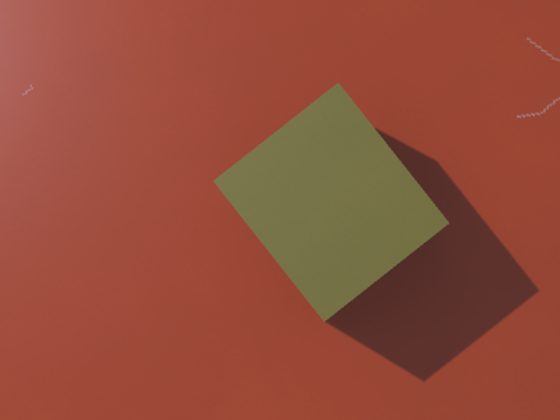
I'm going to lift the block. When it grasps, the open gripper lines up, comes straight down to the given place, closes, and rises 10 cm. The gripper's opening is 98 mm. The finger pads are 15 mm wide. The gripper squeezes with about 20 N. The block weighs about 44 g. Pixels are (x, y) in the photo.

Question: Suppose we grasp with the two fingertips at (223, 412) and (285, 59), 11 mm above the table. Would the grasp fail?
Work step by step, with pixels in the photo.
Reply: Way in: clear.
The fingers overlap it by 15 mm from their tips.
They meet a corner or a slope.
That's too steep for friction to hold.
Answer: Yes.
